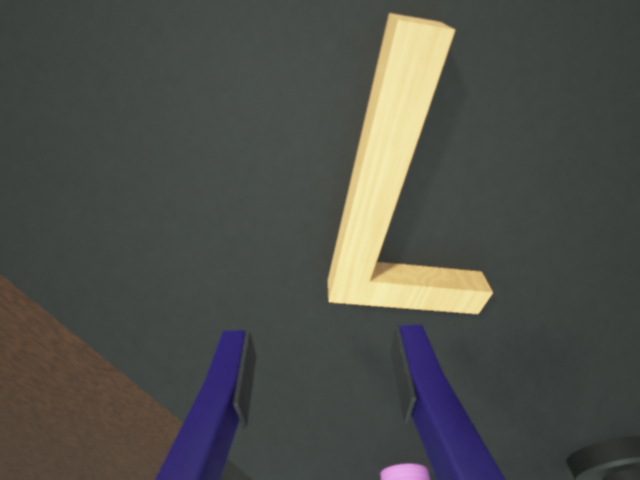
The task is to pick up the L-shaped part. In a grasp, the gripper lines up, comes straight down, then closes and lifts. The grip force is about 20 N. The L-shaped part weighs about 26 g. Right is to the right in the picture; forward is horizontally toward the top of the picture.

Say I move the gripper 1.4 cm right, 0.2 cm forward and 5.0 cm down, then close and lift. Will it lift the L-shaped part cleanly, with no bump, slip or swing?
Yes

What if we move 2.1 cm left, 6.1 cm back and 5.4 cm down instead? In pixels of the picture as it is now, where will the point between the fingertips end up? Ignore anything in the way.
(283, 322)

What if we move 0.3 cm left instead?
(313, 341)

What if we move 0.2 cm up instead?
(323, 347)

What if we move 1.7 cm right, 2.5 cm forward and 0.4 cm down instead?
(376, 283)

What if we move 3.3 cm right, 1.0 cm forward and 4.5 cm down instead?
(396, 237)

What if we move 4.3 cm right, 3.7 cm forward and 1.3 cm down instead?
(460, 234)

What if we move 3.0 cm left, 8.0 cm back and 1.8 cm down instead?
(265, 399)

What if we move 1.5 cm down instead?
(321, 308)
